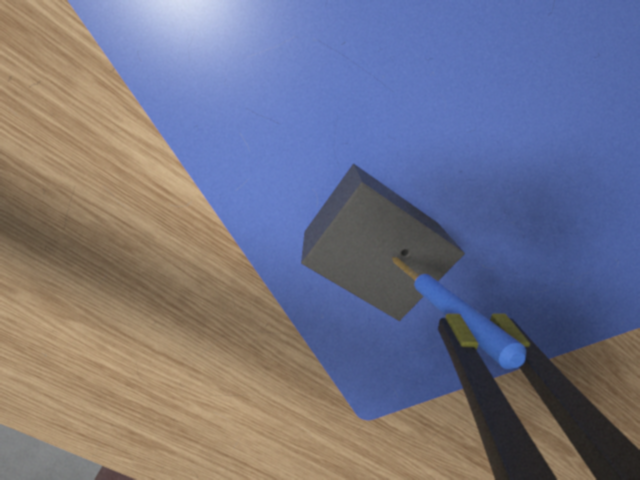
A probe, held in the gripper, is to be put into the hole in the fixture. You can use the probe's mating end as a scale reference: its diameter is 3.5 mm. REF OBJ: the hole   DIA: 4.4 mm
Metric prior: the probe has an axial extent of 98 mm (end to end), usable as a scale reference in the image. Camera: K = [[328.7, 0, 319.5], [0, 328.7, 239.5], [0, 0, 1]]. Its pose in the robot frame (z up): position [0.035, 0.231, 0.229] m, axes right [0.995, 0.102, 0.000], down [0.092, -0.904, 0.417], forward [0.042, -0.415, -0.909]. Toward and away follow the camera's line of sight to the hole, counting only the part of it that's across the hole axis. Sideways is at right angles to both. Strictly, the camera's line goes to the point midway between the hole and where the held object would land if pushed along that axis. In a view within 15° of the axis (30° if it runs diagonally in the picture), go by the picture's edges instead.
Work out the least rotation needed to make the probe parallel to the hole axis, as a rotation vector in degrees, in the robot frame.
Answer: [10, -9, 0]
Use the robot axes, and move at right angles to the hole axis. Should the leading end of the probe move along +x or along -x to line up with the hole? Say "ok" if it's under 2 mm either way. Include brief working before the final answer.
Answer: Move right ≈ 7.9 mm, along [0.83, 0.55, 0.00]
Move farther from the camera ≈ 5.4 mm, along [0.55, -0.83, 0.00]
x: 7.9 × 0.83 + 5.4 × 0.55 = 9.5 mm
Answer: +x
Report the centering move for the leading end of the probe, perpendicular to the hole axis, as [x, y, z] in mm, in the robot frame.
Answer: [9.5, -0.2, 0.0]
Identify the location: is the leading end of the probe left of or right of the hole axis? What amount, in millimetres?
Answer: Left, 7.9 mm
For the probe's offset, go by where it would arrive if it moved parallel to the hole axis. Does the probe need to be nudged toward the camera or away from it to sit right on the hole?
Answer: Away from it
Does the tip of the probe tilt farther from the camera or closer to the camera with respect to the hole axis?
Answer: Farther
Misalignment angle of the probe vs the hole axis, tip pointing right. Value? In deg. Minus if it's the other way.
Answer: -13
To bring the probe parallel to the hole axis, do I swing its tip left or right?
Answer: Right
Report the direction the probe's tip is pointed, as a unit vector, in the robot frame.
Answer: [-0.16, -0.17, -0.97]
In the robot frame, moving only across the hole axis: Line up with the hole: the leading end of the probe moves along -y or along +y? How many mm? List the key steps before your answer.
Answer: Move right ≈ 7.9 mm, along [0.83, 0.55, 0.00]
Move farther from the camera ≈ 5.4 mm, along [0.55, -0.83, 0.00]
y: 7.9 × 0.55 + 5.4 × -0.83 = -0.1 mm
Answer: -y, 0.1 mm
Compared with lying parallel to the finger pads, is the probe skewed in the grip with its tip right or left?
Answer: Left
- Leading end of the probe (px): (392, 257)
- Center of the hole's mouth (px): (405, 253)
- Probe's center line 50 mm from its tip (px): (436, 293)
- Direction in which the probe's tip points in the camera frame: [-0.17, -0.26, 0.95]
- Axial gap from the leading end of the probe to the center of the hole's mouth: 7.6 mm
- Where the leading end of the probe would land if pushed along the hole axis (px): (389, 251)
